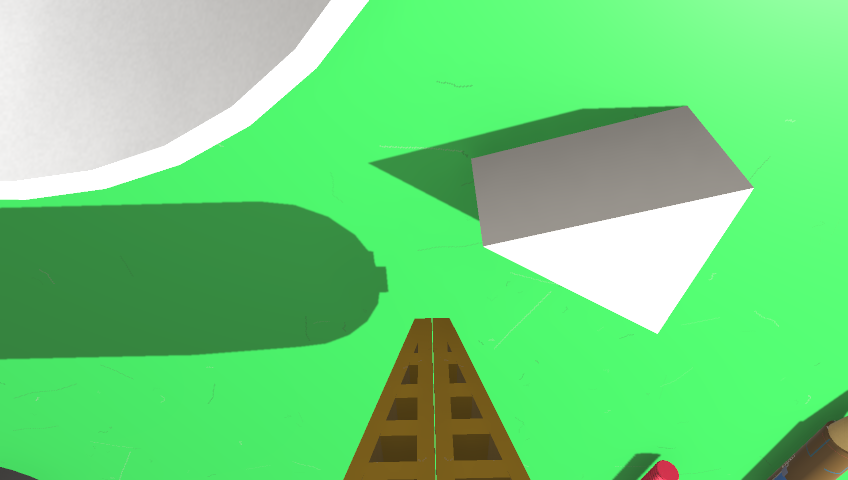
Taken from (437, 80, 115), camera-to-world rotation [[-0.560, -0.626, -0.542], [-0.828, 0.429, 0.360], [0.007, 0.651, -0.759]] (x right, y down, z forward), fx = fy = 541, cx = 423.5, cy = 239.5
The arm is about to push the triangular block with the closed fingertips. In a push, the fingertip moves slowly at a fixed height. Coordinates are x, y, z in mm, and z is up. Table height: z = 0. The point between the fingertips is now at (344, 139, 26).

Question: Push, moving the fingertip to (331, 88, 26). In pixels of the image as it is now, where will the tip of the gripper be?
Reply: (642, 289)

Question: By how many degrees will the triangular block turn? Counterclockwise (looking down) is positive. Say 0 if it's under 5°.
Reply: 34

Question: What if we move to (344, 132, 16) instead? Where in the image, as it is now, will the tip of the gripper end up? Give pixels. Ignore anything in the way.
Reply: (454, 298)

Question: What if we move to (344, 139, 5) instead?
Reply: (431, 280)

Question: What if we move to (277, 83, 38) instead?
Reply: (741, 427)

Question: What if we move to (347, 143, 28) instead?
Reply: (412, 342)

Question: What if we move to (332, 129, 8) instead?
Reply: (484, 295)
